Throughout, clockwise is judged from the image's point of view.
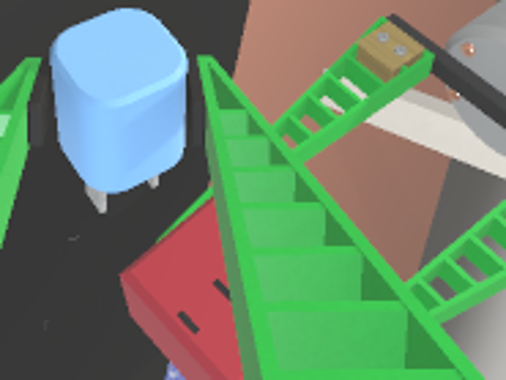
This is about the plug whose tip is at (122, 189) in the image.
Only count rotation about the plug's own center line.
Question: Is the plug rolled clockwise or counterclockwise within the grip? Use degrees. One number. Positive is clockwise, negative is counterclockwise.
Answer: -30
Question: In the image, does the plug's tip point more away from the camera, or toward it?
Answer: Away
